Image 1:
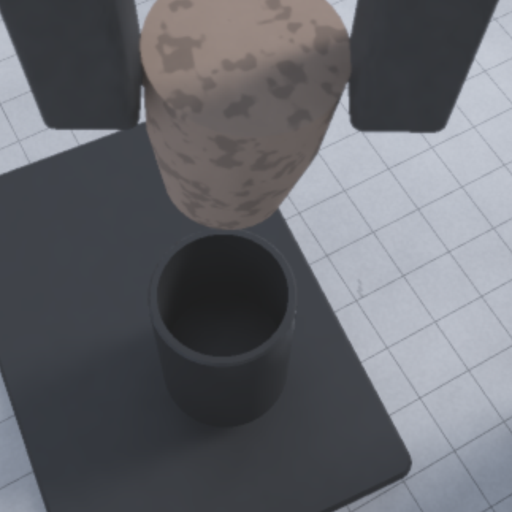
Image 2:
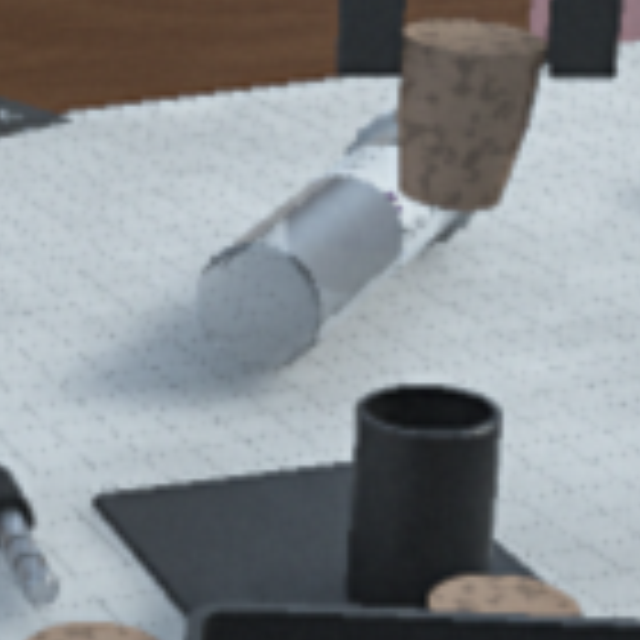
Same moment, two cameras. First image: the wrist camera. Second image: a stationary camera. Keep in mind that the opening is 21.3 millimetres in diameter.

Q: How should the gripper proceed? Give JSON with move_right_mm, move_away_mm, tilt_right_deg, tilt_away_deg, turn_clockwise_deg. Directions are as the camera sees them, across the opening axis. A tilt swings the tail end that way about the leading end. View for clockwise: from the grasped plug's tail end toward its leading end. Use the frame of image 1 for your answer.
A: {"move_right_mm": -1.1, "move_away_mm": -0.8, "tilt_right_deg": -5, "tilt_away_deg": 0, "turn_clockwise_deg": 0}

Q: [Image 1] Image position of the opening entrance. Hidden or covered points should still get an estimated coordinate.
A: (222, 293)

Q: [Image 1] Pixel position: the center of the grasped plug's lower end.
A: (226, 172)

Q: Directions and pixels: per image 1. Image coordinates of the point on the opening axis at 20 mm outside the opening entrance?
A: (220, 238)

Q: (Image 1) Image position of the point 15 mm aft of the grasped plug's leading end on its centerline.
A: (237, 107)

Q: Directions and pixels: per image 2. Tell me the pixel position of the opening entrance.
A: (428, 408)

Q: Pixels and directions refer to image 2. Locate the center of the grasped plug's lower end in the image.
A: (449, 195)

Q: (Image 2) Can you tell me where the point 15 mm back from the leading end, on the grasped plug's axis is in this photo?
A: (464, 106)

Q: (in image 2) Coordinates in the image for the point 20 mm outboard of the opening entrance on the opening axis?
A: (436, 296)

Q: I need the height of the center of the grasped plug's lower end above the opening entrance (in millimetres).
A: 37.1

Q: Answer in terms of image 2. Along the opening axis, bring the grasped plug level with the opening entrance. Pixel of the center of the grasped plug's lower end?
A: (435, 406)

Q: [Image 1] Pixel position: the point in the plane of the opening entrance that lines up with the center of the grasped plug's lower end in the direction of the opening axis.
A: (229, 288)

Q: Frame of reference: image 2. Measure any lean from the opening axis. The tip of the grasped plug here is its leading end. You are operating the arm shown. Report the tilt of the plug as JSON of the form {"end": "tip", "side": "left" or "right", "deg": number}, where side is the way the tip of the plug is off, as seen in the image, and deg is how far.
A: {"end": "tip", "side": "left", "deg": 5}

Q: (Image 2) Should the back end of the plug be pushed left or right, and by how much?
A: Left, 5°
